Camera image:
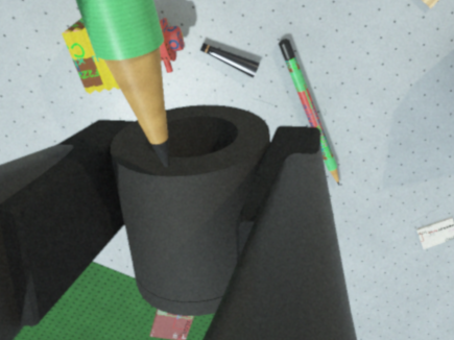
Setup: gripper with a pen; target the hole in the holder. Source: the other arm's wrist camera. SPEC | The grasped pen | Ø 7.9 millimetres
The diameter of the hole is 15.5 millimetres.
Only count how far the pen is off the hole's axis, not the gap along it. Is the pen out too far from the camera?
No
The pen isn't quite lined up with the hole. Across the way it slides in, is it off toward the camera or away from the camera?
toward
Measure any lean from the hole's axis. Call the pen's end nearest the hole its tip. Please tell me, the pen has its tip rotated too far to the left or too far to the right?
Too far to the right.
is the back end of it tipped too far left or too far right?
left
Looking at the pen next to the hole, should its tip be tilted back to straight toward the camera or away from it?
Its tip should be tilted back toward the camera.
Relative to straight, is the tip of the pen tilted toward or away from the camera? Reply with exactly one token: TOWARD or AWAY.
AWAY
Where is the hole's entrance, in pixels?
(193, 135)
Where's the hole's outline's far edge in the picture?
(189, 117)
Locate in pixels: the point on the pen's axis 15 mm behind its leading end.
(137, 71)
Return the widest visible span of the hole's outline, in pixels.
92 px
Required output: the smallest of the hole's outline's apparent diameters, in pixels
40 px
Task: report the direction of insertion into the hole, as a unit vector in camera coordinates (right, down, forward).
[-0.01, 0.92, 0.40]
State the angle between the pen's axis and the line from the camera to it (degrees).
54.4 degrees
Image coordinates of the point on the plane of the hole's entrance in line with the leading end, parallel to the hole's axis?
(169, 183)
